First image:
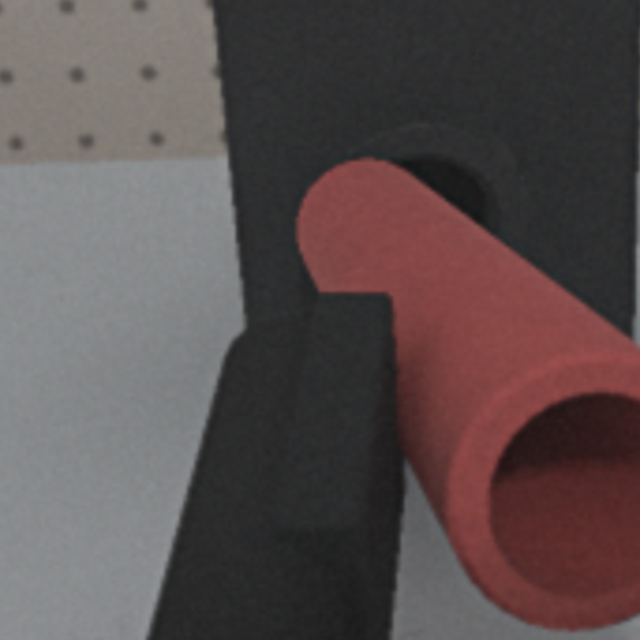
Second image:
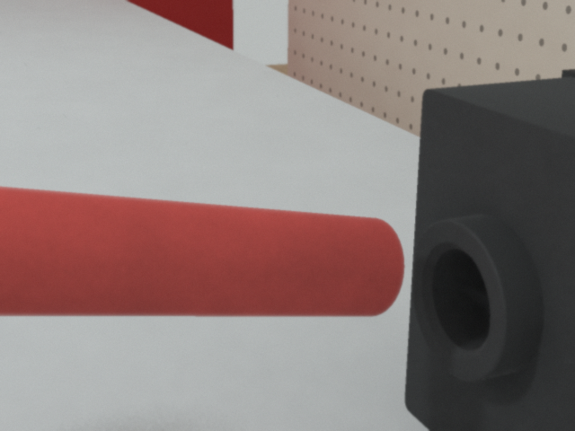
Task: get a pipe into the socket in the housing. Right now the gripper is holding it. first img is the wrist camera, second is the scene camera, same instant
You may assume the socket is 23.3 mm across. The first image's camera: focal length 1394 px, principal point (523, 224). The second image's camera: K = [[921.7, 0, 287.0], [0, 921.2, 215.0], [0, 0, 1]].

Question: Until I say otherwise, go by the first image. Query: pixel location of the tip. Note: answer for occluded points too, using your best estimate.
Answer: (366, 228)

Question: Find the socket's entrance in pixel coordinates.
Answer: (424, 225)

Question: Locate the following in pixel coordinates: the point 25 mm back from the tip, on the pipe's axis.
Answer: (391, 257)

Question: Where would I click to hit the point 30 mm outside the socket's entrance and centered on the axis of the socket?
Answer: (433, 304)

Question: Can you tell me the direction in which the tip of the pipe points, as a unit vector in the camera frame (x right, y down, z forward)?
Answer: [-0.25, -0.16, 0.96]

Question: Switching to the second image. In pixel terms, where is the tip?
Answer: (370, 266)

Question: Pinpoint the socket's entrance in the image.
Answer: (454, 300)

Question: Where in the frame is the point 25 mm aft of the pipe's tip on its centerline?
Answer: (279, 263)

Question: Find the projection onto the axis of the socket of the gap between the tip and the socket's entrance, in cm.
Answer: 1.64

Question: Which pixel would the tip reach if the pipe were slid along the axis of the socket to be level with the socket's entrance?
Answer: (432, 256)

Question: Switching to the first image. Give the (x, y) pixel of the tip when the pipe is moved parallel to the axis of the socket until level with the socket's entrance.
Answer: (366, 189)

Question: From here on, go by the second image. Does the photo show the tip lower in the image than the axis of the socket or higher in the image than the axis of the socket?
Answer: higher

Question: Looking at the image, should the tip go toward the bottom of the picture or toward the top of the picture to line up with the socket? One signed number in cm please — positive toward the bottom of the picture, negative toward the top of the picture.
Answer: 1.08

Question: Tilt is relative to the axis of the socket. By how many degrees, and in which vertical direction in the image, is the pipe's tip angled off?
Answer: 8.7° down

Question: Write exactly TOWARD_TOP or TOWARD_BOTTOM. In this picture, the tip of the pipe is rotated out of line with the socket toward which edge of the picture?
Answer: TOWARD_BOTTOM

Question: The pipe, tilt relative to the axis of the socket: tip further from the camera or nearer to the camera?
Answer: further

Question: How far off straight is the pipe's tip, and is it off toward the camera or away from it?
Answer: 14.0°, away from the camera

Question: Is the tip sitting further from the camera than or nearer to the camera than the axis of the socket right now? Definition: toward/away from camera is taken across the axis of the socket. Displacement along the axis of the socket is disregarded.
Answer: further

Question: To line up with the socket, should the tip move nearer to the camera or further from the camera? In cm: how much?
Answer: 0.54 cm nearer

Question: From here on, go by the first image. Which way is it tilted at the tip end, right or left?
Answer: left

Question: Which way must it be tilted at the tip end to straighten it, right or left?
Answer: right
